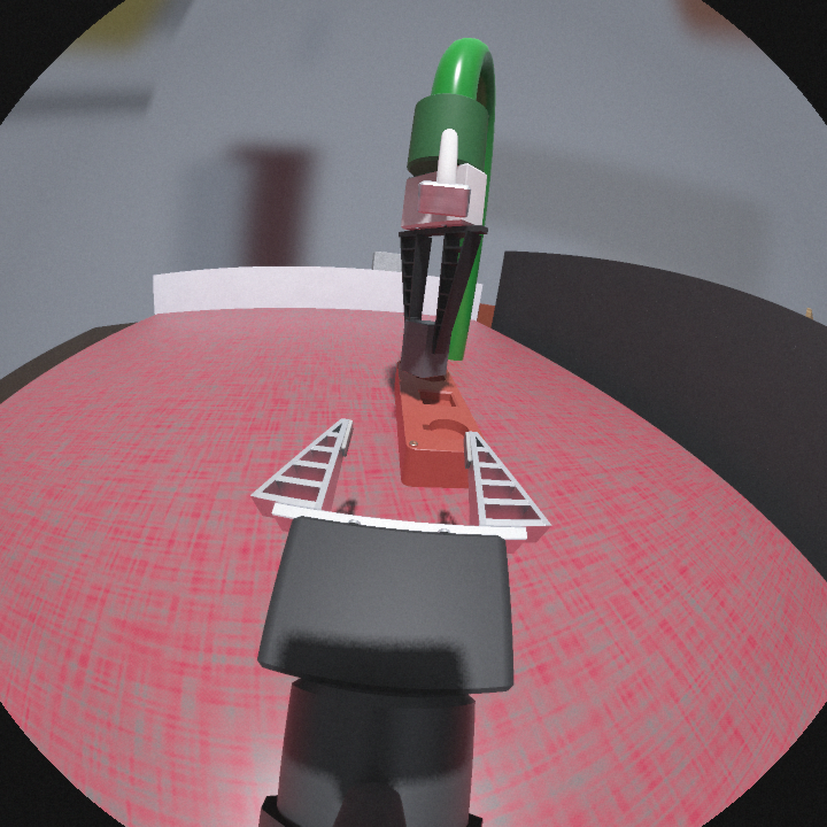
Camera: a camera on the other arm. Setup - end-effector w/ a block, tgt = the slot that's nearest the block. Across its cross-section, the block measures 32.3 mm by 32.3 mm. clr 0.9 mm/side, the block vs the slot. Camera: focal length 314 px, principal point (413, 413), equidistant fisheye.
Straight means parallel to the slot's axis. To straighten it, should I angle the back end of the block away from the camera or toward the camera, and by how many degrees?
Toward the camera, 4.2 degrees
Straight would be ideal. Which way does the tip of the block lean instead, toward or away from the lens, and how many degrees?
Toward the lens, 4.2°
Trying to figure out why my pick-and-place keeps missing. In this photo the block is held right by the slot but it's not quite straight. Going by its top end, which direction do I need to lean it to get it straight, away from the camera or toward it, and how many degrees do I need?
Toward the camera, 4.2°
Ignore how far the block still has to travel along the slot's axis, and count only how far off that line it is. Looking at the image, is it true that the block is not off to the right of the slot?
Yes
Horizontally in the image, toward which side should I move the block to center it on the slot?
The right.
